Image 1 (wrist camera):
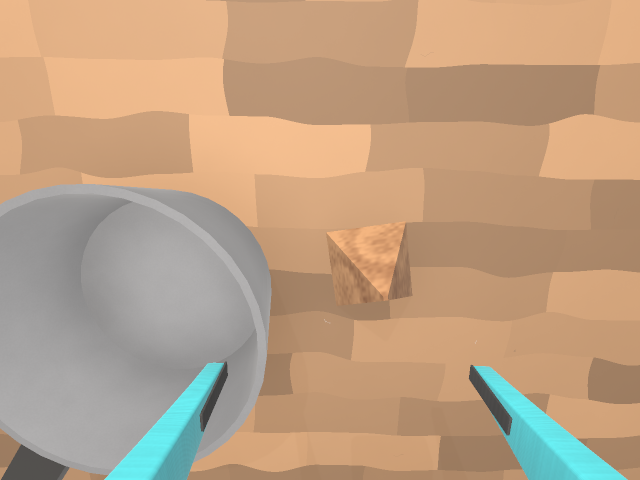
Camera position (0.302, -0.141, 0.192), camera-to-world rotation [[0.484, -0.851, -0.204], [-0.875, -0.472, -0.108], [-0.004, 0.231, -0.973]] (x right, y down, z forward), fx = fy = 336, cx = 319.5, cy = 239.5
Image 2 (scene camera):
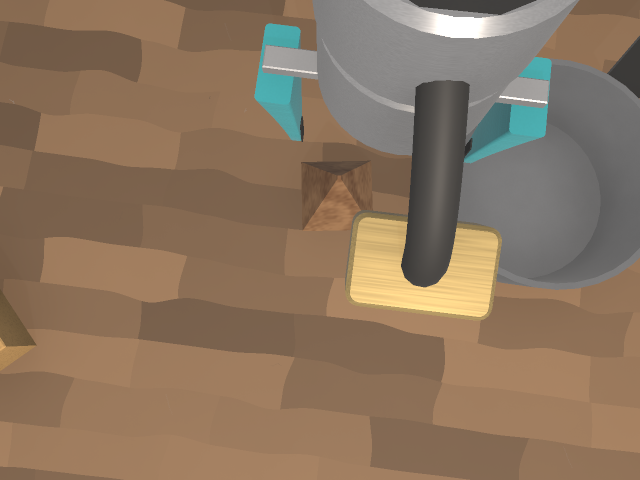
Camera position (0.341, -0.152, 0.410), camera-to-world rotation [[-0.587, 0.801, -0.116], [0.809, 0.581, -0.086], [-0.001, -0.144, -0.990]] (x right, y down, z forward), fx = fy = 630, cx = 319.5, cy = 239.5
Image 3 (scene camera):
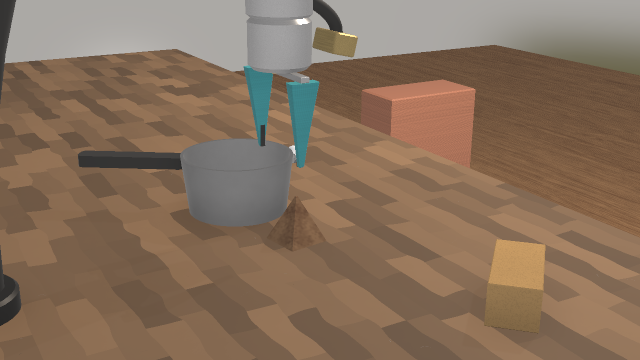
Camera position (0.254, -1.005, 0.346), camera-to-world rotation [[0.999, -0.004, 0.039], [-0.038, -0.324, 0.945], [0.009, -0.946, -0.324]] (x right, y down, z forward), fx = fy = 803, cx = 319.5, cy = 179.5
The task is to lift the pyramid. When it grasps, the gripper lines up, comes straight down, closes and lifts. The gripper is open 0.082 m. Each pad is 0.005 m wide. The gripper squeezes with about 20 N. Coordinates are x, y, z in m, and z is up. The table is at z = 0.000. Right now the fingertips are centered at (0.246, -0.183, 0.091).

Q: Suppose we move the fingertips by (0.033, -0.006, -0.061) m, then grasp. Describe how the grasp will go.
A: The fingers miss it, and close on air.

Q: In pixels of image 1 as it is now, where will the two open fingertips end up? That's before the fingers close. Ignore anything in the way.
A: (299, 249) and (464, 251)

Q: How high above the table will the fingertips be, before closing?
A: 0.031 m

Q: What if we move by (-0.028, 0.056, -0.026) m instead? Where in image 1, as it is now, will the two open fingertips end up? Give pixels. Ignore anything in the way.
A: (93, 325) and (292, 327)

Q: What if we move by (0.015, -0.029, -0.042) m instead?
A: (322, 315) and (499, 317)
